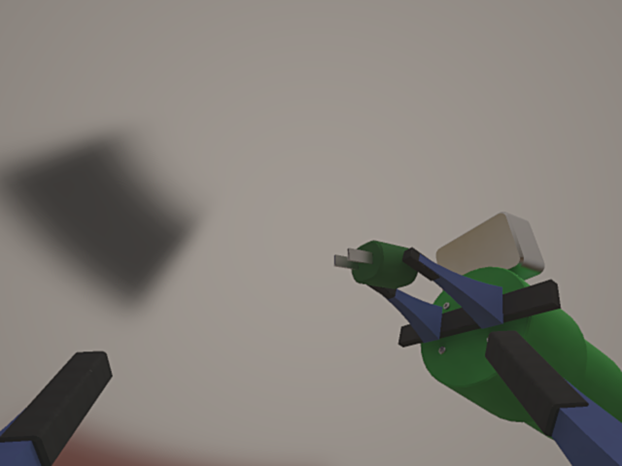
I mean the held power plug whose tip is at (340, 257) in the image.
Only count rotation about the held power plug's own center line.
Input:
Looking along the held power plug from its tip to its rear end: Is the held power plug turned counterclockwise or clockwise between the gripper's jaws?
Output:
clockwise
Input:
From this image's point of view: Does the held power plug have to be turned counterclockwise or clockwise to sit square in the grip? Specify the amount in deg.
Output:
7° counterclockwise
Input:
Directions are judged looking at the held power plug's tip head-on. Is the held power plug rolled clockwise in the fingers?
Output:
yes
